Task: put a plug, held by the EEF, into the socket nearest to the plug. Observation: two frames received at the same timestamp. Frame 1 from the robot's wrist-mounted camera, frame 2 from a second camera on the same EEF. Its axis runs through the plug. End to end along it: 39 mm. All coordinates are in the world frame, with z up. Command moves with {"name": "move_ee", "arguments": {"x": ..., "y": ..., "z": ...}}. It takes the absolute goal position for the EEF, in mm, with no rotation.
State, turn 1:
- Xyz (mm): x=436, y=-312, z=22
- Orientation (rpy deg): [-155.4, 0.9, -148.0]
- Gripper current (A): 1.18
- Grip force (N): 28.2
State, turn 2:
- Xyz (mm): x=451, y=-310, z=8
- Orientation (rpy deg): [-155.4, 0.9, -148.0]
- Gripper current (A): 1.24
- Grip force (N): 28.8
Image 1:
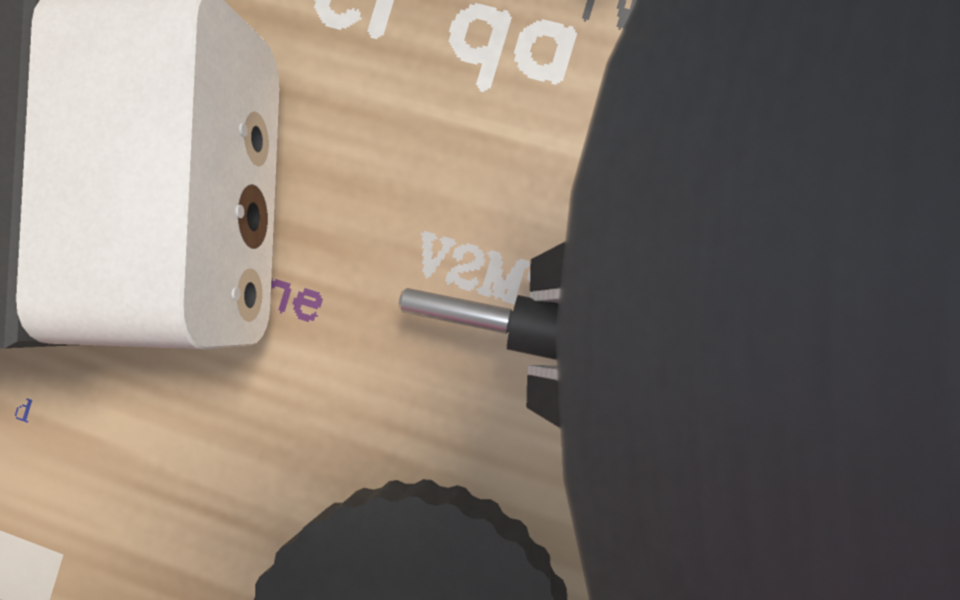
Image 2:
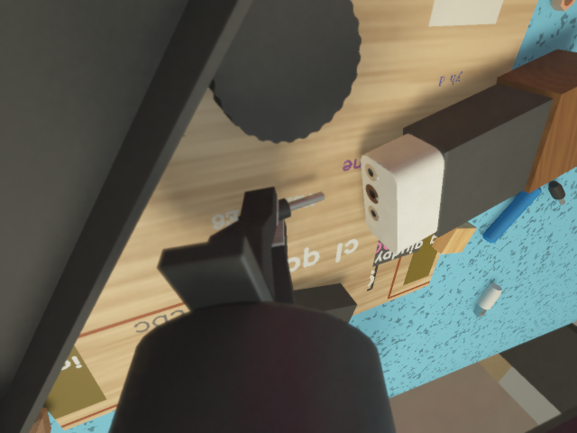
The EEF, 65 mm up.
{"name": "move_ee", "arguments": {"x": 451, "y": -310, "z": 73}}

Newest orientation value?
[-155.4, 0.9, -148.0]

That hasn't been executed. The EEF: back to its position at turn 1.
{"name": "move_ee", "arguments": {"x": 436, "y": -312, "z": 22}}
